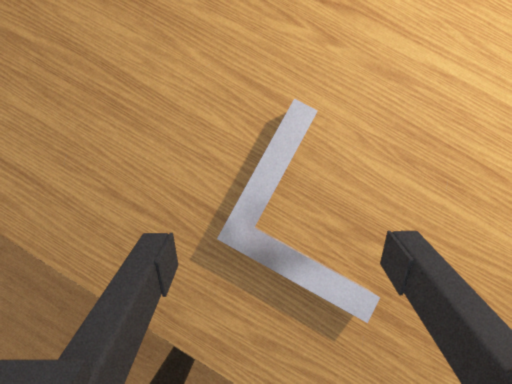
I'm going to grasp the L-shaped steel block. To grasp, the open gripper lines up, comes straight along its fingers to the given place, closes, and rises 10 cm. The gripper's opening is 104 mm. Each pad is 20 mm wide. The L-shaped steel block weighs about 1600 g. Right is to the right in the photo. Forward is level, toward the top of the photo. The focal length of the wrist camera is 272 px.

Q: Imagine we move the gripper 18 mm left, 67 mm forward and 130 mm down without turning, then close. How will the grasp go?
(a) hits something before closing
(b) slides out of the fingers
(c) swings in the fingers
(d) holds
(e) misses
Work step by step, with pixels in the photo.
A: Open fingertips: (199, 164) and (303, 163)
Their height above the table: 14 mm
Way in: clear.
The fingers overlap it by 22 mm from their tips.
Width at the pads: 35 mm
Once gripped, the pads press on it about 20° from head-on.
Weight: about 1600 g
Center of mass: (285, 219)
That's more twist than the pads can resist.
Answer: c
